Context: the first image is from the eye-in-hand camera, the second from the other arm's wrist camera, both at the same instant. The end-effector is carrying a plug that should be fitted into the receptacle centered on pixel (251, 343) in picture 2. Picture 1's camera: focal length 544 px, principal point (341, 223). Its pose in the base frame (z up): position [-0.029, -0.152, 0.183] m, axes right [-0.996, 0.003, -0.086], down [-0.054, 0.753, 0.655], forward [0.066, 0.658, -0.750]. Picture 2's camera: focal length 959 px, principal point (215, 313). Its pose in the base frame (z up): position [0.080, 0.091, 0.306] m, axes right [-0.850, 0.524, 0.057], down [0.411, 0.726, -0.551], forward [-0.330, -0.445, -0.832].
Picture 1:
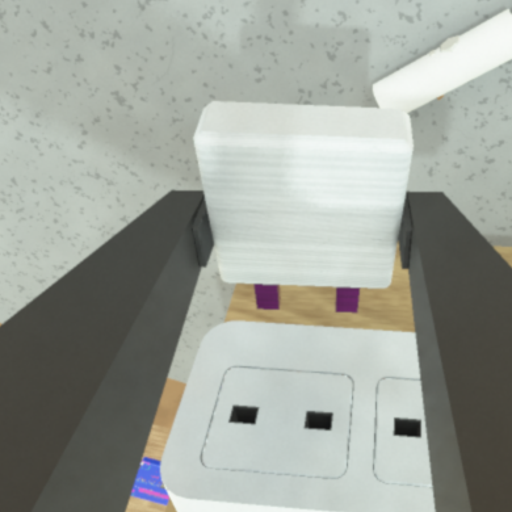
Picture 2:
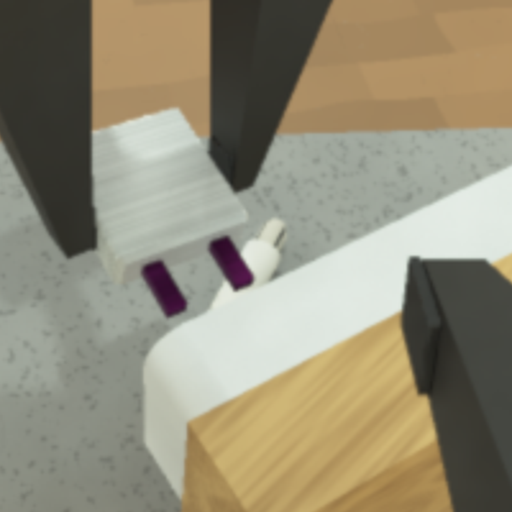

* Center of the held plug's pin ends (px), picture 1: (307, 306)
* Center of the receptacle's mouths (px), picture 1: (281, 417)
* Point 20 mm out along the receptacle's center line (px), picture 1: (275, 378)
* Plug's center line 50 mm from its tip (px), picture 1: (306, 172)
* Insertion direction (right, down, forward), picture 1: [0.00, 0.75, 0.66]
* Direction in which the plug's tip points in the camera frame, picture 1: [-0.04, 0.69, 0.72]
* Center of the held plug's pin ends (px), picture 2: (212, 298)
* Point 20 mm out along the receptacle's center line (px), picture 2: (209, 286)
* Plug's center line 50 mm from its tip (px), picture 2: (133, 169)
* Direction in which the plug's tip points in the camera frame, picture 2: [0.48, 0.79, -0.39]
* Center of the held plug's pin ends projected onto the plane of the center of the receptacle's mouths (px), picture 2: (264, 371)
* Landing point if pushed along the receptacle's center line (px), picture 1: (311, 362)
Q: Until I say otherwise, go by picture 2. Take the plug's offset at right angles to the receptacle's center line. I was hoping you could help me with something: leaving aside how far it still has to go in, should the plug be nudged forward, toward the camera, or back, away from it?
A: forward
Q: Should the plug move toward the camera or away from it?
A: toward
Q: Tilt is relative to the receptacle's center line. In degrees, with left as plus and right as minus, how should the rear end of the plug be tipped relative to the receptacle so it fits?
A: +4°
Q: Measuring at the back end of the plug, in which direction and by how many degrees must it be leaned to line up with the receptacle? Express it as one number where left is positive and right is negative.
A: +4°
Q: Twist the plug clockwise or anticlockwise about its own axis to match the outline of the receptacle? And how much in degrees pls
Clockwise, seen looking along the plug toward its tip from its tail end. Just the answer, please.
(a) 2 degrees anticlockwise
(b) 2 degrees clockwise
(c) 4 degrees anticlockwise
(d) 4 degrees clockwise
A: d
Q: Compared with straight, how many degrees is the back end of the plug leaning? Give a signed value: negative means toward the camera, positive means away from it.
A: -3°
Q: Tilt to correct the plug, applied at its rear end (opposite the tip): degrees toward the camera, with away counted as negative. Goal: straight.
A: -3°
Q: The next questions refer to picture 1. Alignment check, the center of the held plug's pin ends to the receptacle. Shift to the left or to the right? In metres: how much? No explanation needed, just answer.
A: Left, 0.0108 m
